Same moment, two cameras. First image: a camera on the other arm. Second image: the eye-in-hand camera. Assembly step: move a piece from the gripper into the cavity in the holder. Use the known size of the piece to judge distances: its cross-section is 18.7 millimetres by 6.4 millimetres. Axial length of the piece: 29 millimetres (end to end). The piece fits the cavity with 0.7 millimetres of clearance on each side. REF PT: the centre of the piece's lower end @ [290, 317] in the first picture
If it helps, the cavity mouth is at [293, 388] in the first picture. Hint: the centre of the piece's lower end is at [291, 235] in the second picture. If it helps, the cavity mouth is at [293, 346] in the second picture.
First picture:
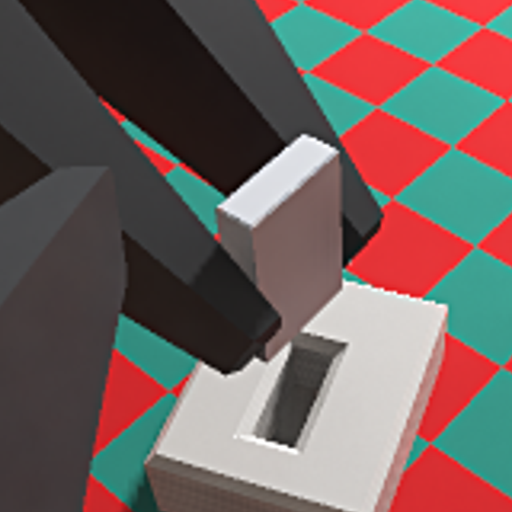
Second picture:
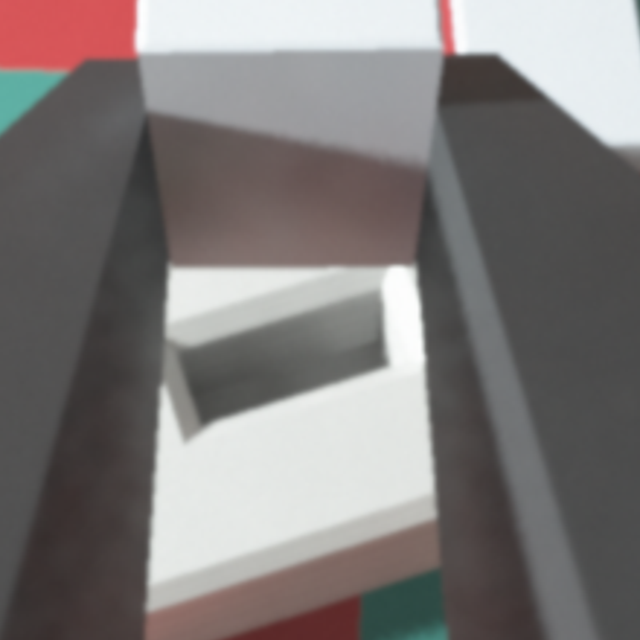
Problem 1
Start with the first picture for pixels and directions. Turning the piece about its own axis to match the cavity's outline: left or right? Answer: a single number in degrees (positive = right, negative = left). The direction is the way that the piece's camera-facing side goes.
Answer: 18

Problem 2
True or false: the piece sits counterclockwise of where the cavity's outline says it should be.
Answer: False.

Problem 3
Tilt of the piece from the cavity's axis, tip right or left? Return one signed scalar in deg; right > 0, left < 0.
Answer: 0

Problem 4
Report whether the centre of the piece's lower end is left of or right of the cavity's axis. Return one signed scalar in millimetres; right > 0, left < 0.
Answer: 1
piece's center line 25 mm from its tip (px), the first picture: [280, 201]
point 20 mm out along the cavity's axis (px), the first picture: [286, 313]
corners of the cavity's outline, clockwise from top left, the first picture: [292, 338], [334, 349], [294, 442], [249, 429]
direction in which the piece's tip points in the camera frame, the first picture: [0.04, 0.65, 0.76]
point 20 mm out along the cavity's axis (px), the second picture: [292, 238]
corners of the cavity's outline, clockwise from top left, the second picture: [173, 342], [384, 277], [415, 350], [199, 418]
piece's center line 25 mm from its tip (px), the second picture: [290, 46]
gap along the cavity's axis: 19 mm
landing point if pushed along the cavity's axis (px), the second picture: [292, 339]
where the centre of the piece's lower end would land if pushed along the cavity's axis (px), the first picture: [296, 390]

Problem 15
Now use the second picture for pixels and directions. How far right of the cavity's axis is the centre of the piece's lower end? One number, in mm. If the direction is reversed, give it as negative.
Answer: 0

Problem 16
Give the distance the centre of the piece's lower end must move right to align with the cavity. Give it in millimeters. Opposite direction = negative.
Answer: 0
